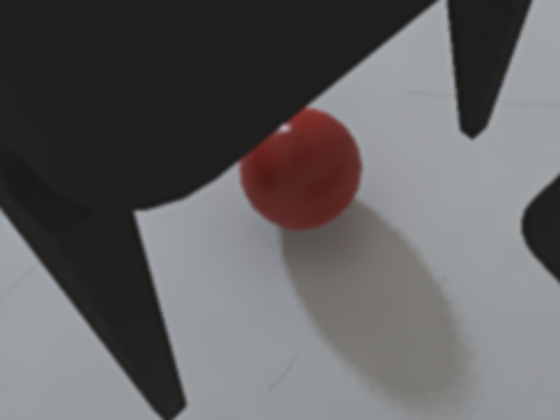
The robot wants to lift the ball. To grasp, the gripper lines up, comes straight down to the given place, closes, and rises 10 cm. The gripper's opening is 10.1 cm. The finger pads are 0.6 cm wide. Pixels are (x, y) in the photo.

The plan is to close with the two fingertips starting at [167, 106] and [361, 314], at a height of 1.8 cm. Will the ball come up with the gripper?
No
